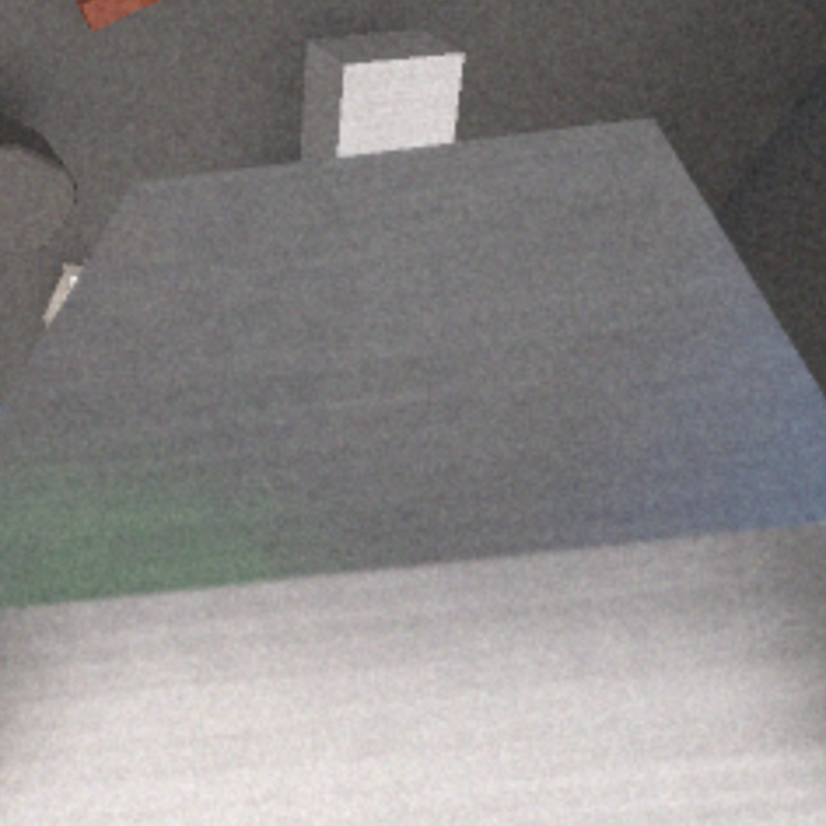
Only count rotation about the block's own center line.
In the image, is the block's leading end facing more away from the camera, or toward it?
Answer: Away

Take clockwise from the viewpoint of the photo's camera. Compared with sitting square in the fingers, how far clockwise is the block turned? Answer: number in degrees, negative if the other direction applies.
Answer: -7.5
